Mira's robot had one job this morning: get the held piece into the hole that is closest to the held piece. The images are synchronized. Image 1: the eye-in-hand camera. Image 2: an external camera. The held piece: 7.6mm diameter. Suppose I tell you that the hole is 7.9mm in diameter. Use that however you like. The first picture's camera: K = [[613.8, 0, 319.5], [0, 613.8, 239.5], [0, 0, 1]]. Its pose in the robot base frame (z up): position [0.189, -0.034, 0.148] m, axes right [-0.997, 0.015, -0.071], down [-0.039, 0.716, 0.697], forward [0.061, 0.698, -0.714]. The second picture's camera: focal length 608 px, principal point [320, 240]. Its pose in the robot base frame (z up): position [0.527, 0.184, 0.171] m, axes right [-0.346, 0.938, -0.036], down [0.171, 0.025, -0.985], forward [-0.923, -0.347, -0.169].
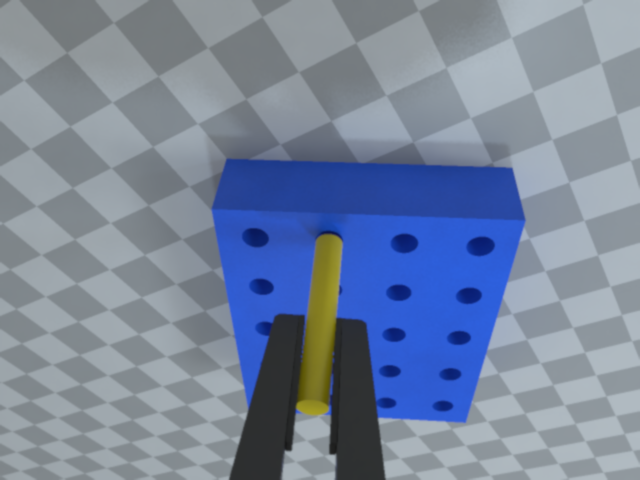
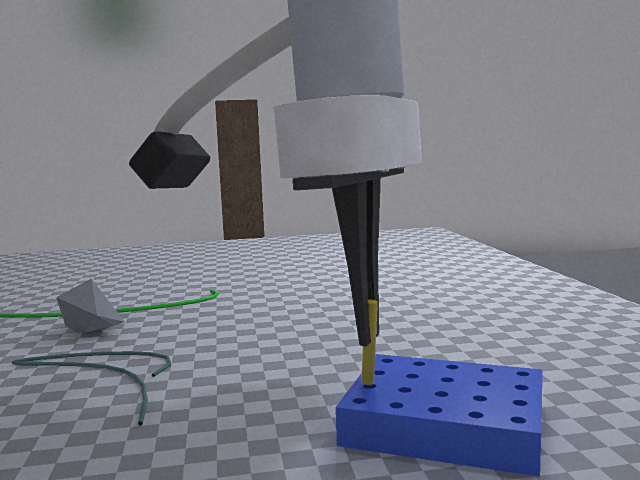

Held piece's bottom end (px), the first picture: [329, 243]
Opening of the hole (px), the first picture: [329, 240]
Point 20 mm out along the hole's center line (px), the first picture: [324, 293]
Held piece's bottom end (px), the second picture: [367, 382]
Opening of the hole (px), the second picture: [369, 385]
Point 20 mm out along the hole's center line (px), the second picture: [368, 354]
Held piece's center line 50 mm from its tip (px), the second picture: [371, 301]
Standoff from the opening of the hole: 2.3 mm
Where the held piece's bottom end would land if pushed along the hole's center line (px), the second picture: [367, 385]
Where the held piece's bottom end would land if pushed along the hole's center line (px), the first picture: [329, 237]

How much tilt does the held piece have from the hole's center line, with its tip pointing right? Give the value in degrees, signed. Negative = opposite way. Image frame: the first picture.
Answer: 1

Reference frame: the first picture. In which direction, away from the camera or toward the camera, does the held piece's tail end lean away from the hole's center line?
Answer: Away

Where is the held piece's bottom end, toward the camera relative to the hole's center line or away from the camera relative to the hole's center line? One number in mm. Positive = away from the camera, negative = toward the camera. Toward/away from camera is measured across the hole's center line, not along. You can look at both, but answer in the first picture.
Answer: -1.2

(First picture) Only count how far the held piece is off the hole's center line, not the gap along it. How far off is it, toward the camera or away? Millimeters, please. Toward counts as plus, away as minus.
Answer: +1.2 mm
